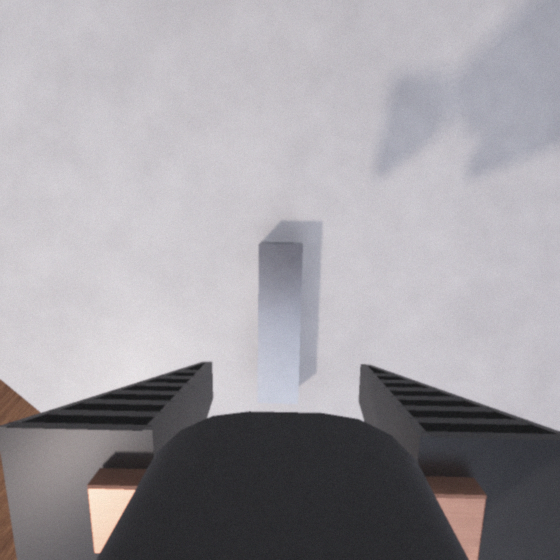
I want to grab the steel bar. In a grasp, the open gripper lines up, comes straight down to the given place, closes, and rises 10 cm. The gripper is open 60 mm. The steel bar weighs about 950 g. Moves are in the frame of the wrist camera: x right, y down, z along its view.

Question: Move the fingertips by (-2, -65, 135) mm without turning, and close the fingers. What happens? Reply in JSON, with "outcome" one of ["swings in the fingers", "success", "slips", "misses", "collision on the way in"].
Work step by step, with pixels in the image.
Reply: Open fingertips: (243, 250) and (318, 251)
Their height above the table: 13 mm
Way in: clear.
The fingers overlap it by 15 mm from their tips.
Width at the pads: 33 mm
Once gripped, the pads press on it head-on.
Weight: about 950 g
Center of mass: (279, 322), 61 mm horizontally from the middle of where it's gripped
That's more twist than the pads can resist.
Answer: {"outcome": "swings in the fingers"}

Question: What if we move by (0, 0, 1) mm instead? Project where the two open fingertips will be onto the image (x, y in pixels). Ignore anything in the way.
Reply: (213, 379) and (358, 382)

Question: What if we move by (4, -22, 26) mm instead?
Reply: (231, 320) and (355, 321)

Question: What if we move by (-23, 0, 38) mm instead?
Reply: (183, 358) and (298, 360)

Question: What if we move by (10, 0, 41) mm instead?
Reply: (246, 357) and (359, 359)
